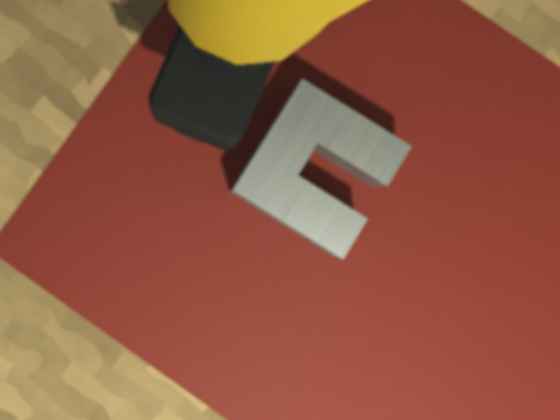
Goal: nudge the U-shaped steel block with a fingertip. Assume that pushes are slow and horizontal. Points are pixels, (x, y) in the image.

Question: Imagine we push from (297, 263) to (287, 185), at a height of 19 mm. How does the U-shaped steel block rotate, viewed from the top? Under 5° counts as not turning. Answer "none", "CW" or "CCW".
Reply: CW
